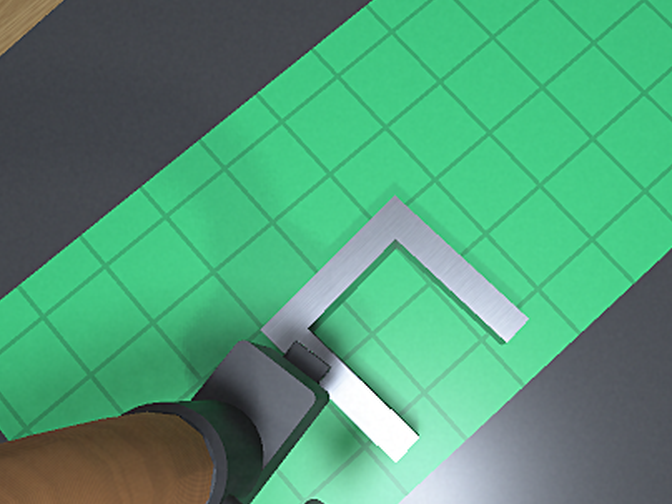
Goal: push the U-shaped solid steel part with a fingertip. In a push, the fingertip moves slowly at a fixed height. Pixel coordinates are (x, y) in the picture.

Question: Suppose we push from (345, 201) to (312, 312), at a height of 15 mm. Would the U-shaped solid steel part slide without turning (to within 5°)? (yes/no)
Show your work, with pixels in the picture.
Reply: In the picture, it goes mostly down.
The center of mass is at (382, 313).
The push's line passes left of the center of mass.
Pushing down, left of the center of mass, turns it counterclockwise.
Answer: no
